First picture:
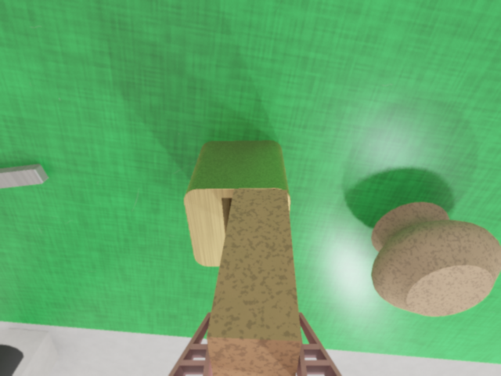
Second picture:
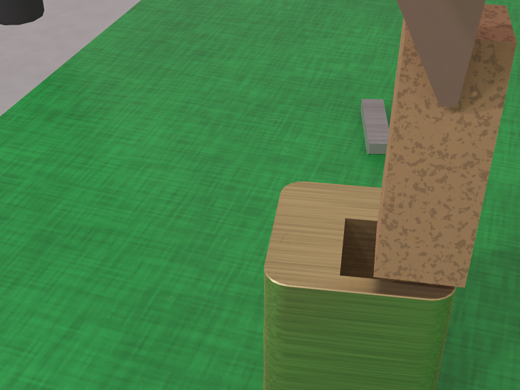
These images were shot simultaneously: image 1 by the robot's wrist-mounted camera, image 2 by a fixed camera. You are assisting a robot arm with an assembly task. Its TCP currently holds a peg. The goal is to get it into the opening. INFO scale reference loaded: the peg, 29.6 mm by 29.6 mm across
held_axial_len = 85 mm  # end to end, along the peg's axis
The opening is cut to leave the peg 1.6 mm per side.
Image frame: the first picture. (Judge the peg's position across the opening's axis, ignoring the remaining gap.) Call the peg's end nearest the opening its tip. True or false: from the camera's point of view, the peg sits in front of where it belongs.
True
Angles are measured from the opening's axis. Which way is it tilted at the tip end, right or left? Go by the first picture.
right
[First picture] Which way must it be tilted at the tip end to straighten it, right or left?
left
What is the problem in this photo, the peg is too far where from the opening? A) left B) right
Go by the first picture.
B
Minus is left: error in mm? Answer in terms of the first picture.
5.9 mm
